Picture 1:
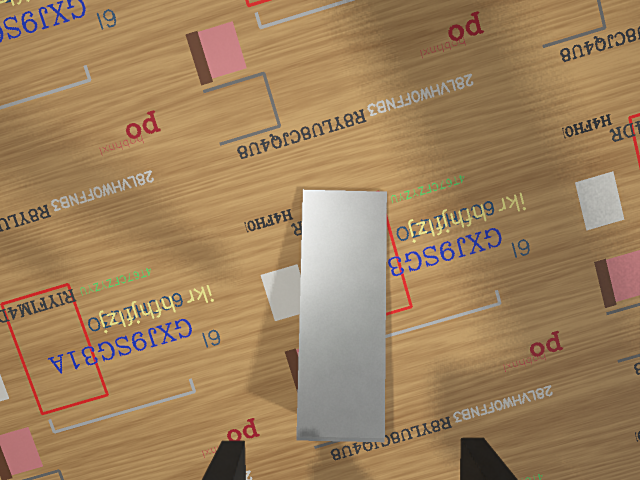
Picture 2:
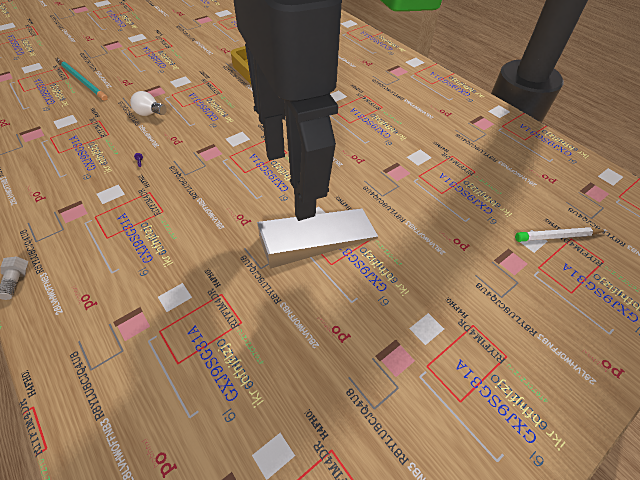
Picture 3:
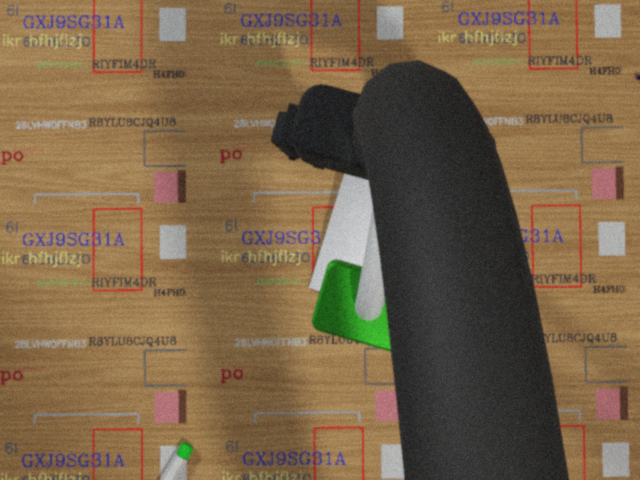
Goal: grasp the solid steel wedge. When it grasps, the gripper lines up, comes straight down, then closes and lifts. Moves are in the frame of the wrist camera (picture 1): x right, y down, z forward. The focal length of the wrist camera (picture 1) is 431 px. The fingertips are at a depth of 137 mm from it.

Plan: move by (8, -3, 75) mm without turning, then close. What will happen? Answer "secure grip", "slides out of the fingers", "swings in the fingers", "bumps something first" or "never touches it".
secure grip
